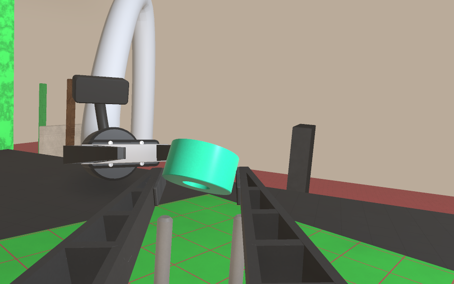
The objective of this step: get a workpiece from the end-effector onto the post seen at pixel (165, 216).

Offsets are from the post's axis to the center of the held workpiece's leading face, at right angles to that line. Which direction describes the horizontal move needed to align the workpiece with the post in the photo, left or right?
Left
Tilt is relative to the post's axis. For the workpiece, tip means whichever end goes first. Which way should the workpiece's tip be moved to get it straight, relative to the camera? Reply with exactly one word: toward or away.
away
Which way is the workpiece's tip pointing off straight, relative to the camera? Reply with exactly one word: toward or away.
toward
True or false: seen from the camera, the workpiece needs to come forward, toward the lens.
False
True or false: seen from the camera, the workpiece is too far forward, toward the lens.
True
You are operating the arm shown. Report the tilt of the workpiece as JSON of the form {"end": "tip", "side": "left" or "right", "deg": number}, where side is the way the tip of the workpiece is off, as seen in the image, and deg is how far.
{"end": "tip", "side": "left", "deg": 11.8}
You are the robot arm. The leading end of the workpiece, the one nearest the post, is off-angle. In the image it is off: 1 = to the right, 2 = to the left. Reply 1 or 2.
2
